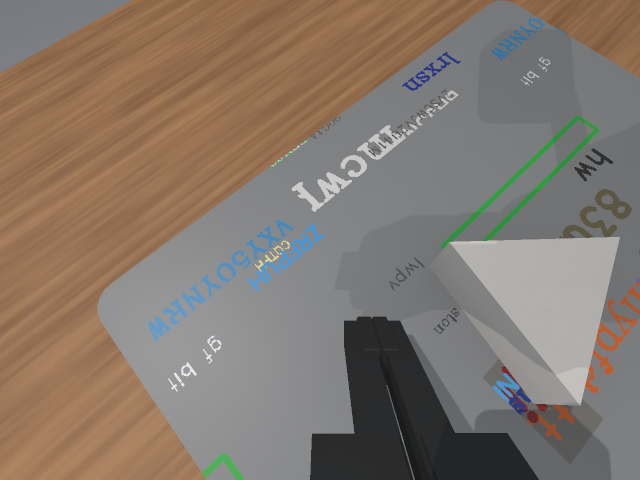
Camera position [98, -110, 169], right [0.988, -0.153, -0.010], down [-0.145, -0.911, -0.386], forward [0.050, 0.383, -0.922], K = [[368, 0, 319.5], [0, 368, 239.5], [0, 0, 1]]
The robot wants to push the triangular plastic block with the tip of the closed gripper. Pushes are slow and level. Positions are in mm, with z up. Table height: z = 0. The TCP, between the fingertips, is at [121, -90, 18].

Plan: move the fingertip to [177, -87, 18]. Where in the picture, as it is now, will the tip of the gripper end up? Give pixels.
[502, 304]

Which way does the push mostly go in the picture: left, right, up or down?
right

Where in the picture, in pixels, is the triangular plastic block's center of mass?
[527, 298]

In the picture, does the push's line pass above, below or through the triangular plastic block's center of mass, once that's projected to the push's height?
Through it

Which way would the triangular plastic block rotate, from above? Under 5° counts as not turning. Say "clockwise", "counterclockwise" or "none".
none
